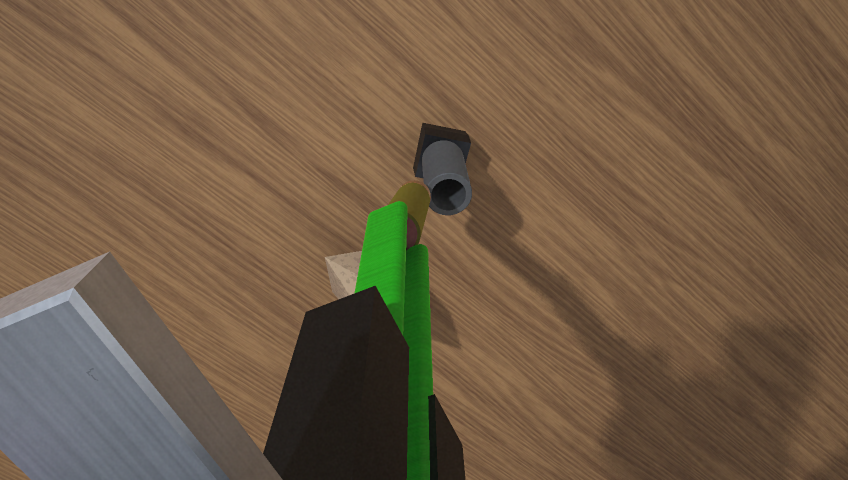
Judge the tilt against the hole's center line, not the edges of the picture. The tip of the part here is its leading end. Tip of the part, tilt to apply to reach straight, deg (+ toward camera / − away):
19°

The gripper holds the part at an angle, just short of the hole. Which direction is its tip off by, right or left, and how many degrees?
Right, 3 degrees

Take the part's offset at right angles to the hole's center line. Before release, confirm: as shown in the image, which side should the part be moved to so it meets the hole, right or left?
Right

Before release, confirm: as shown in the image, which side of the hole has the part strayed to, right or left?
Left

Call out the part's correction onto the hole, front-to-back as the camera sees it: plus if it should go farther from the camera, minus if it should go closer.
+2.6 mm
